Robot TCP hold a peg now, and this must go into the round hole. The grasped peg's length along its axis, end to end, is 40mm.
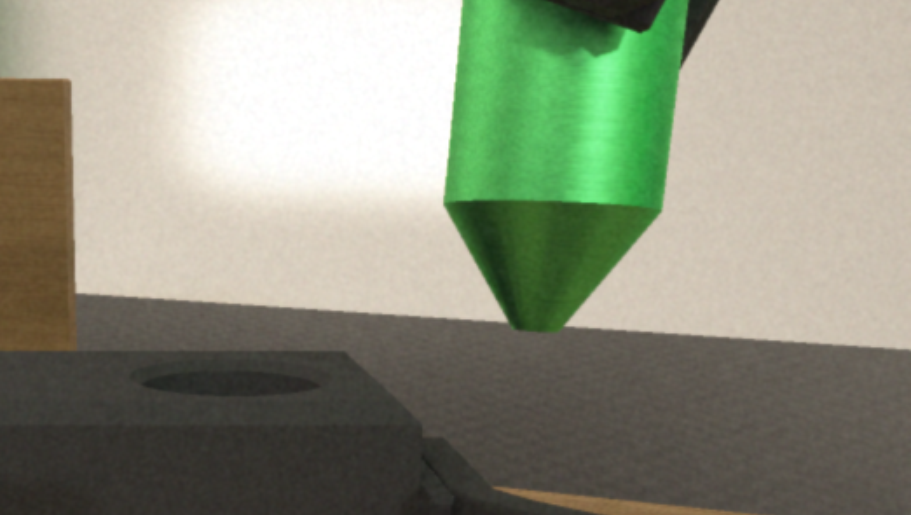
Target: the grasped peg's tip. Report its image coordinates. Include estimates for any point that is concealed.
[535, 330]
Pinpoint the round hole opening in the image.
[230, 375]
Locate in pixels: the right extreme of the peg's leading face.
[558, 332]
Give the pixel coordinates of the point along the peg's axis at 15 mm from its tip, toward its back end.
[554, 153]
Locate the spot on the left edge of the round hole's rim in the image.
[142, 372]
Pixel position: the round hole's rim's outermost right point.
[321, 379]
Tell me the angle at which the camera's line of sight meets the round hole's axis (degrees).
80
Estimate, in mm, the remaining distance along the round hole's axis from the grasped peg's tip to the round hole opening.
7 mm
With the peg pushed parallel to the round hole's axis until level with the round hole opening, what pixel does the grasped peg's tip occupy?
[529, 405]
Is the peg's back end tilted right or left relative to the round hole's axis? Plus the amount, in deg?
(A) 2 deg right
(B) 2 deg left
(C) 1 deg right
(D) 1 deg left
A
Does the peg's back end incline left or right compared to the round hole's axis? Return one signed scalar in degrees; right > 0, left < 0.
2
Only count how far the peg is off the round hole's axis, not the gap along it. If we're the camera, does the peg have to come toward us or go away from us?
away from us
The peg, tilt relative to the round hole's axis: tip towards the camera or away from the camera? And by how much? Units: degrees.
4 deg towards
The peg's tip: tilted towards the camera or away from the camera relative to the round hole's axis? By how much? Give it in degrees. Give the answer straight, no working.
4 deg towards
